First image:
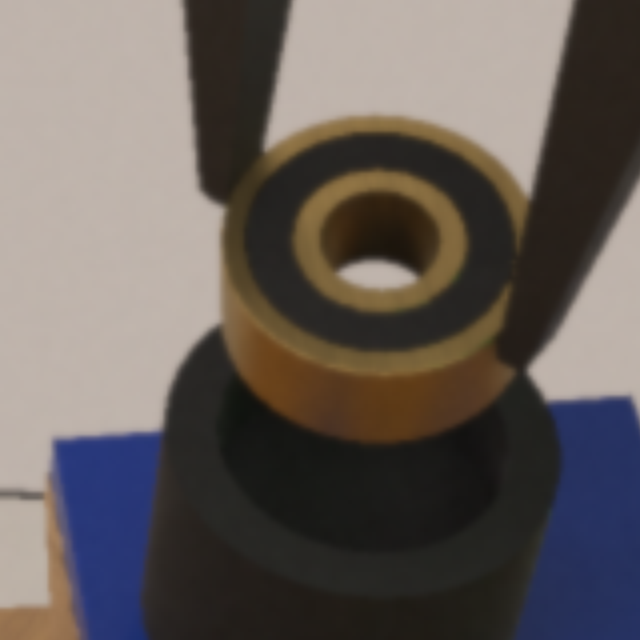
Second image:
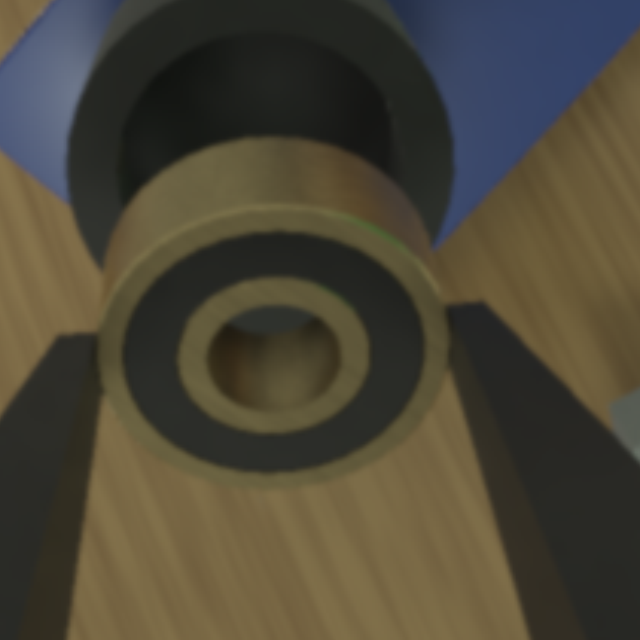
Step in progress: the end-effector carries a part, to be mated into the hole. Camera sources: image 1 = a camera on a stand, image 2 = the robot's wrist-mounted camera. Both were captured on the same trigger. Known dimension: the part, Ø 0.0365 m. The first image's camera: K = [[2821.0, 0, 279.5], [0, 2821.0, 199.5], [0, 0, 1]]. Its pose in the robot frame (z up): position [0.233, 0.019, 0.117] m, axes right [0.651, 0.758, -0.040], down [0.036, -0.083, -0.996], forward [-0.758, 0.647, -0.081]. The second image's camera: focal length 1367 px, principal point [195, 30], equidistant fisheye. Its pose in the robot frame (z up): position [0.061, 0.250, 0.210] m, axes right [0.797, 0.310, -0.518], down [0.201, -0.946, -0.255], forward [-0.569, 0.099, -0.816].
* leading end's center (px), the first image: [375, 309]
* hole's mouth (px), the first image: [363, 434]
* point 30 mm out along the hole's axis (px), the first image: [398, 271]
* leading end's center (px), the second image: [269, 283]
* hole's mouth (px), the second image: [260, 172]
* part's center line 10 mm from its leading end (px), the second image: [272, 335]
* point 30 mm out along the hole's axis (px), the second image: [267, 261]
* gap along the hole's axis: 27 mm
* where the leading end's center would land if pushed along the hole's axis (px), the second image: [262, 202]
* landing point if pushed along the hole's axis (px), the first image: [345, 454]

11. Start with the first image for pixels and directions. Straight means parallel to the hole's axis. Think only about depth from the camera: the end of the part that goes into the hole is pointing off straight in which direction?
Away from the camera

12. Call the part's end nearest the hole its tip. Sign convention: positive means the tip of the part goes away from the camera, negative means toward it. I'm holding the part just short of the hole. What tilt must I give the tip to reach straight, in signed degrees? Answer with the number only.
-9

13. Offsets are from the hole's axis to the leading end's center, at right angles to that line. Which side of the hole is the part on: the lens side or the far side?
the lens side

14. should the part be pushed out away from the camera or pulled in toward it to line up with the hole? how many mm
pushed out away from the camera, 4 mm

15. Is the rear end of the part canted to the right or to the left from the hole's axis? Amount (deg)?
4 degrees left

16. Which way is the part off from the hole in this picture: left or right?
left

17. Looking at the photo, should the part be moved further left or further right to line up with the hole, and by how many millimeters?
Further right, 2 mm

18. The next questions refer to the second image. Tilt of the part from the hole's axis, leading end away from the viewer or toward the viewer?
toward
